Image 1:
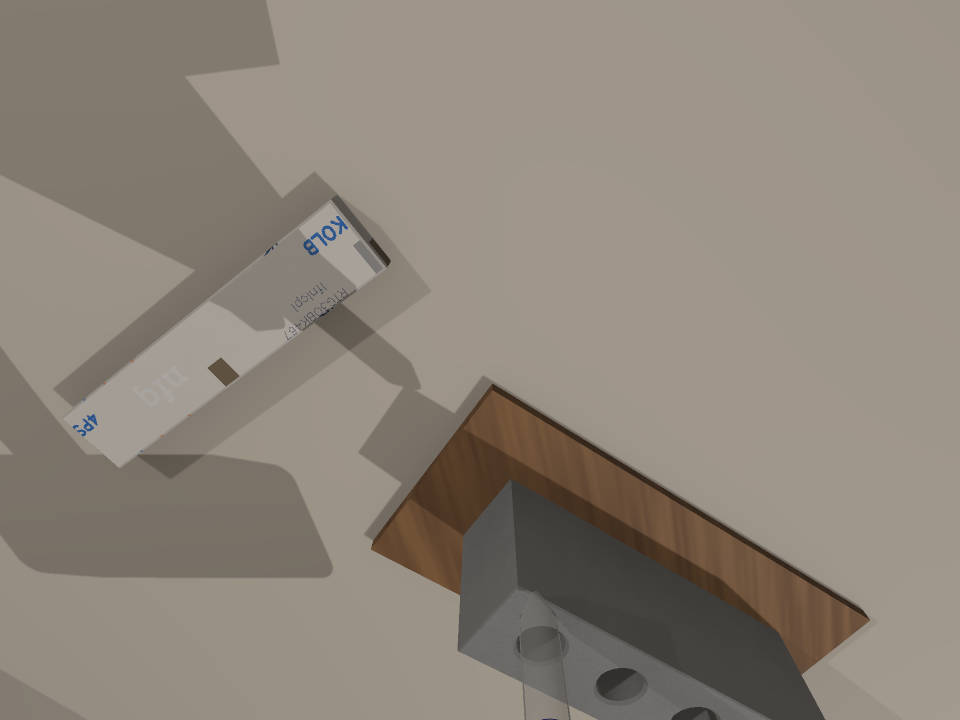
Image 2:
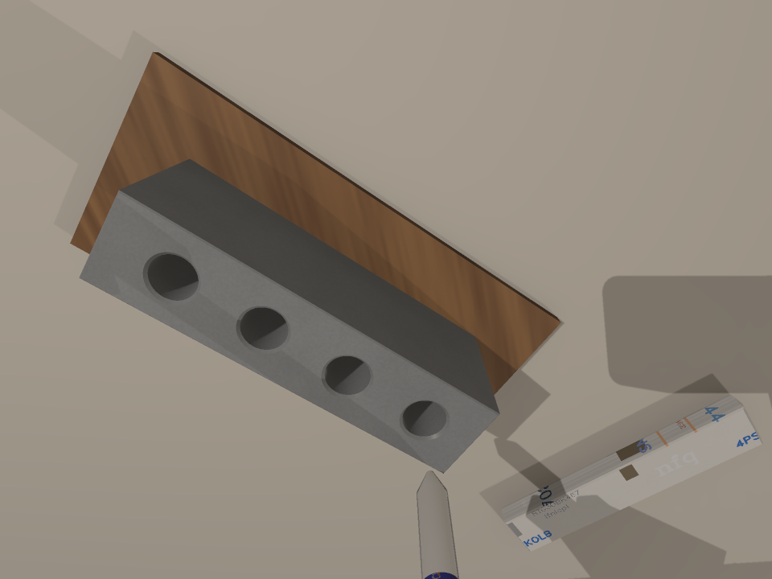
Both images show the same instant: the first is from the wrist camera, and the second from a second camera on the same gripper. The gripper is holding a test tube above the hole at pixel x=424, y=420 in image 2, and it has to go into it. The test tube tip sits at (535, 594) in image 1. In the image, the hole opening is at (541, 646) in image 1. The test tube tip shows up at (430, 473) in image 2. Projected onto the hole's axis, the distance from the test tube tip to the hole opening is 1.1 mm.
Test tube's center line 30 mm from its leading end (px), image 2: (439, 567)
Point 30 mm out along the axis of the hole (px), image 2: (432, 507)
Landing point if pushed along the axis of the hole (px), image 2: (429, 470)
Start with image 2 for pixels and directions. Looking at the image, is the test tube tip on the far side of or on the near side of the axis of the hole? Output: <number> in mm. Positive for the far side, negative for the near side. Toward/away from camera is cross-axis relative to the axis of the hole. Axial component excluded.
18.2
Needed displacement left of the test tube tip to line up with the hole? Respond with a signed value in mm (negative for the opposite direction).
0.1
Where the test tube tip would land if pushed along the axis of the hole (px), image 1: (535, 591)
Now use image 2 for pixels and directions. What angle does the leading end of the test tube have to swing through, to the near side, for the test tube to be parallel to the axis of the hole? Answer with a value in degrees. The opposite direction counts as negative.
0
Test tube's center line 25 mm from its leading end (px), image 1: (544, 689)
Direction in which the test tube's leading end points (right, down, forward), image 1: [0.01, -0.40, 0.91]
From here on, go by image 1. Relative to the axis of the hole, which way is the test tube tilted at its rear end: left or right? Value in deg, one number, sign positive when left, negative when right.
0
